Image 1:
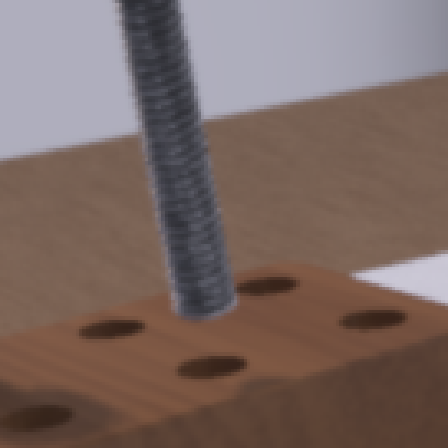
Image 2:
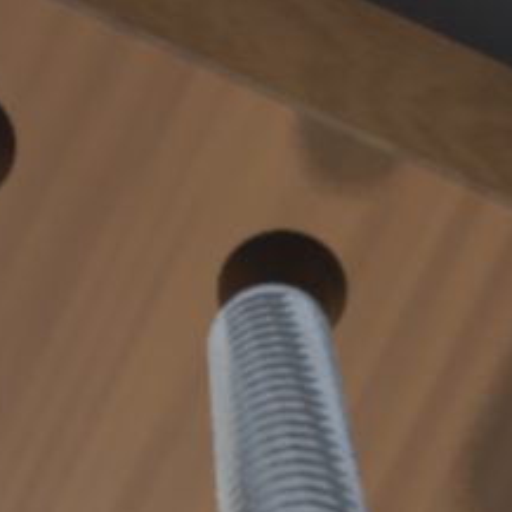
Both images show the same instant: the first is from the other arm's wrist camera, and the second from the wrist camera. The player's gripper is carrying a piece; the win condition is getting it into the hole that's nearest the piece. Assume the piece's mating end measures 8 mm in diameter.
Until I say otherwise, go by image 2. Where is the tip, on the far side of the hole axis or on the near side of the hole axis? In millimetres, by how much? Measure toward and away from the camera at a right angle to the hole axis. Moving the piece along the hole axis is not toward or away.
Far side, 0.1 mm
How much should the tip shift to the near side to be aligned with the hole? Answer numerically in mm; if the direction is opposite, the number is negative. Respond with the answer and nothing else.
0.1
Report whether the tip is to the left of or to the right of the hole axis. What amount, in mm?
Left, 0.3 mm
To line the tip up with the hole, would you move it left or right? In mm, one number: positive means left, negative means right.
-0.3
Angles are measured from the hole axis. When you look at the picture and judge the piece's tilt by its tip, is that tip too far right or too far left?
The tip is too far left.
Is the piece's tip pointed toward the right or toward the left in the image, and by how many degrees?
Toward the left, 7°
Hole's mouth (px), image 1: x=211, y=366
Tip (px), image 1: x=206, y=308
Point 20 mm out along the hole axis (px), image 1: x=194, y=208
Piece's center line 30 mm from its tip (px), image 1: x=160, y=71
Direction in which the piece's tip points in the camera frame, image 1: [0.18, 0.87, 0.45]
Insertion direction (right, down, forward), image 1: [0.10, 0.93, 0.36]
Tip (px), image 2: x=270, y=338
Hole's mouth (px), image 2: x=282, y=290
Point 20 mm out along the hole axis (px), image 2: x=260, y=430
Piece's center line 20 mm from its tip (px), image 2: x=291, y=498
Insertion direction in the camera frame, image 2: [-0.04, -0.20, 0.98]
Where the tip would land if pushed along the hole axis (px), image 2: x=277, y=291
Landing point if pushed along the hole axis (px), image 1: x=212, y=366
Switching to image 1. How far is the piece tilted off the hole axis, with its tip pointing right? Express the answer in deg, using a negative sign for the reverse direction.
5
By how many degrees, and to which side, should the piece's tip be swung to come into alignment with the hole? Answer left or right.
5 degrees, left
